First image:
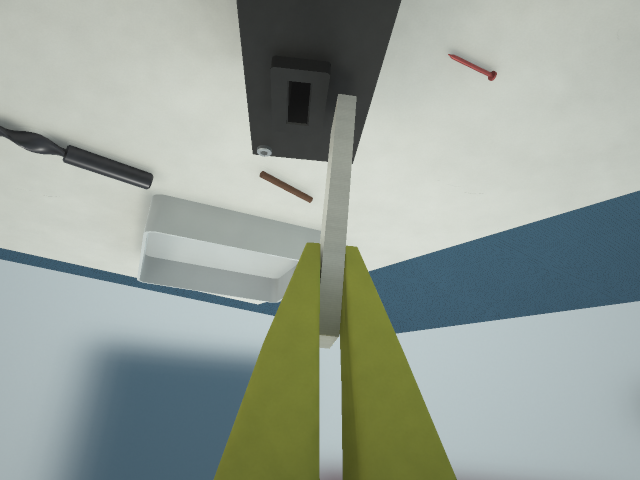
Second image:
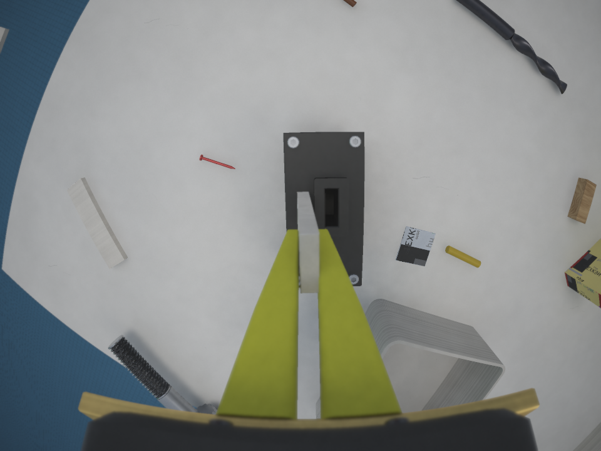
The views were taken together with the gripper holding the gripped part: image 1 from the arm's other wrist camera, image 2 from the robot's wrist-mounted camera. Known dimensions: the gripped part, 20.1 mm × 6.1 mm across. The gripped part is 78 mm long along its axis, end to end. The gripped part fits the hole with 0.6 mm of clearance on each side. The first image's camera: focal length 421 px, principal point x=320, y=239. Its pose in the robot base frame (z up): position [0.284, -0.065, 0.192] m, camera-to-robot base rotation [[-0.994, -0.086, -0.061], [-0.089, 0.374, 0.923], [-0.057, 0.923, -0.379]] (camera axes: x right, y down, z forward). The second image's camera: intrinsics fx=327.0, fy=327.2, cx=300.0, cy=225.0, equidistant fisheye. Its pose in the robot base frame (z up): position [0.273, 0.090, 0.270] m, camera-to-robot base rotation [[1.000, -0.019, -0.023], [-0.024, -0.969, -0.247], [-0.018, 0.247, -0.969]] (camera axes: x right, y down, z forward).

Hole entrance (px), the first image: x=298, y=105
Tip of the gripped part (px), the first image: x=343, y=114
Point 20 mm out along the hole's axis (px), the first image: x=293, y=153
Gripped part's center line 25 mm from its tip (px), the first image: x=337, y=176
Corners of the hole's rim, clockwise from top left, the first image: x=288, y=82, x=310, y=84, x=306, y=125, x=287, y=123
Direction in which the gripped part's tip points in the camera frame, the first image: [0.09, -0.91, 0.40]
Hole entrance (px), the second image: x=331, y=208
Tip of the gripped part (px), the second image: x=303, y=210
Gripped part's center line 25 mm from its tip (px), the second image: x=304, y=221
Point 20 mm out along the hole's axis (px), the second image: x=334, y=216
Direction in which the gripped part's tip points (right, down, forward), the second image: [-0.02, -0.26, 0.96]
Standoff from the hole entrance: 2 mm
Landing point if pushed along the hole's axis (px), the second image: x=303, y=209
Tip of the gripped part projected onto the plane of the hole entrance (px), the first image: x=343, y=109
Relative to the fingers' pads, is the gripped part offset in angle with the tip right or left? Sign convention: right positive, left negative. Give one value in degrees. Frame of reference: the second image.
-2.0
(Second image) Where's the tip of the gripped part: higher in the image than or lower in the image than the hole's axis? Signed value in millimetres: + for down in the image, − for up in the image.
1
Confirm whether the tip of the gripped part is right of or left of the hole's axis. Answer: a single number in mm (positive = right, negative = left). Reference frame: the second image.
-16
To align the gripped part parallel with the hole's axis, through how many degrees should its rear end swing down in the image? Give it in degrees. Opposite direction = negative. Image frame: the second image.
-0.9
